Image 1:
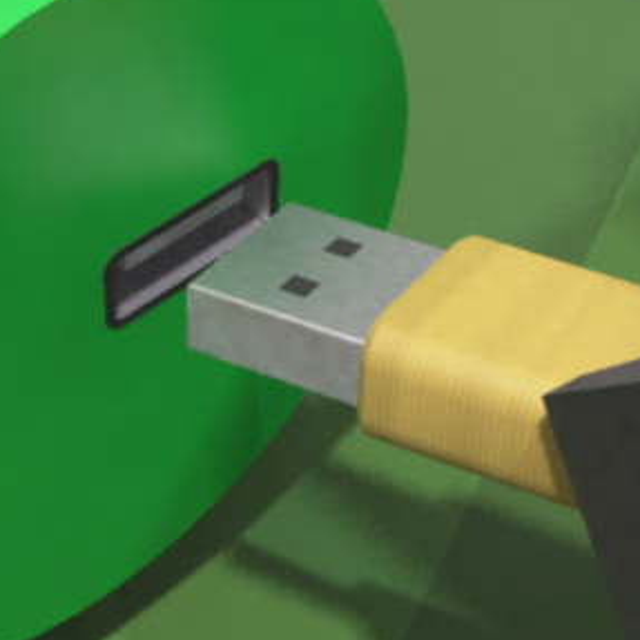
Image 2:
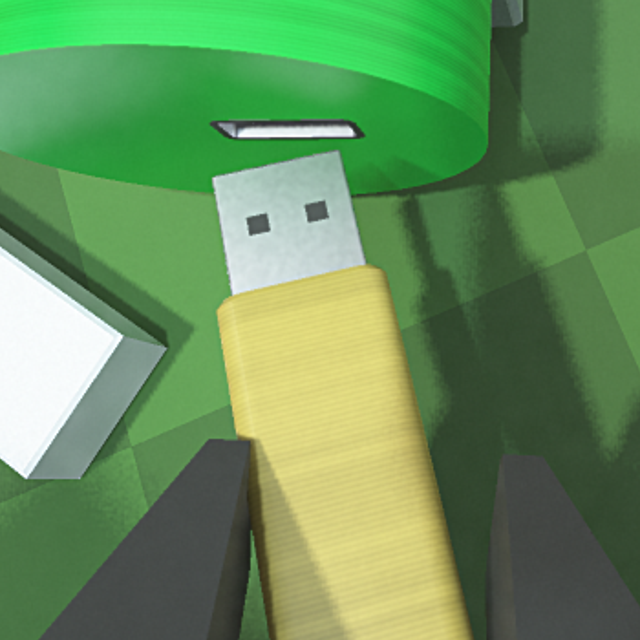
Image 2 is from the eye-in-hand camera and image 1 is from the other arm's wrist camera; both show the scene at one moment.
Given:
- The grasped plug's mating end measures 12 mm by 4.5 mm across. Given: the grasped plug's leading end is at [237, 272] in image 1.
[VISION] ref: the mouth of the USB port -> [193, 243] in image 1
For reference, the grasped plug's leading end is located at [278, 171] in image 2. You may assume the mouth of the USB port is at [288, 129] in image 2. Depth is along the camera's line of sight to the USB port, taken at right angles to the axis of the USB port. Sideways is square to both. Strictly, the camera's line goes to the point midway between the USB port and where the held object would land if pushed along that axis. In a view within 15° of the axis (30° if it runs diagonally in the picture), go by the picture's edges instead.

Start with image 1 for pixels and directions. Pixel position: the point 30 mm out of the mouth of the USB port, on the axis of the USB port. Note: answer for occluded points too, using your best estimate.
[552, 534]
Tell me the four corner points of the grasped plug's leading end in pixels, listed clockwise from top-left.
[185, 283], [288, 199], [285, 262], [184, 349]
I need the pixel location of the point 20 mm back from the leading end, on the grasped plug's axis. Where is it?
[540, 372]
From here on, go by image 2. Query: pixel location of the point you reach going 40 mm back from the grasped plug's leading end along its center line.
[371, 633]
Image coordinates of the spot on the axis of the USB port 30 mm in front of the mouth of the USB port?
[259, 461]
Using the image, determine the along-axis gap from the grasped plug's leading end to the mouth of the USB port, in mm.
4 mm
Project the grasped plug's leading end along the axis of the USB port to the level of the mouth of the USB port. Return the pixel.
[282, 126]
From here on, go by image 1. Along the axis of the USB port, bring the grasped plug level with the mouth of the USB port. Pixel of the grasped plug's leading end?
[190, 234]
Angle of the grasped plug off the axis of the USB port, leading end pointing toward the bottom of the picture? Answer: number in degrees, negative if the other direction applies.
18.6
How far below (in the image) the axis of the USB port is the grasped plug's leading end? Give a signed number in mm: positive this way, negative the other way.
0
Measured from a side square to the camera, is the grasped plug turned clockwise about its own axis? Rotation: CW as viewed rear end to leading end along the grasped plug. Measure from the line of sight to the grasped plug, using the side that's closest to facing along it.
no
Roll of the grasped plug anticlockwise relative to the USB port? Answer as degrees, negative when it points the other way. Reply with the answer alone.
-12.7
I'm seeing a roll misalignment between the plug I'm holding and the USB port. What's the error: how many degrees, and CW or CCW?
12.7° CW
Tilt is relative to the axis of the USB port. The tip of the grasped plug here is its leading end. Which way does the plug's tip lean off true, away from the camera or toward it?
Toward
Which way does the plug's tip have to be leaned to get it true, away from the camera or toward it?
Away
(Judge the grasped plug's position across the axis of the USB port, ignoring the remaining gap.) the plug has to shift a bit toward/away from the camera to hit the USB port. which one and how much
away, 1 mm
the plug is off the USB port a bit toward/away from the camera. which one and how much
toward, 1 mm
